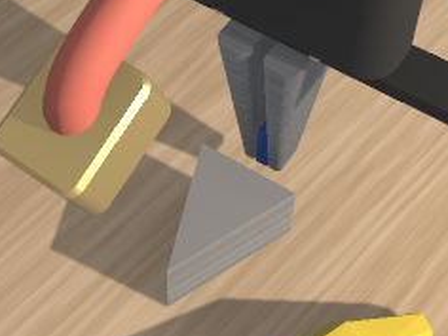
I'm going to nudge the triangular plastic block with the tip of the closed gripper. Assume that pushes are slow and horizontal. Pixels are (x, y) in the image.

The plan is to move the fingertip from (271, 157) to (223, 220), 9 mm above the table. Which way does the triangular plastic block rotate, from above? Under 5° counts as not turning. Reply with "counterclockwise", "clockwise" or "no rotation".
no rotation
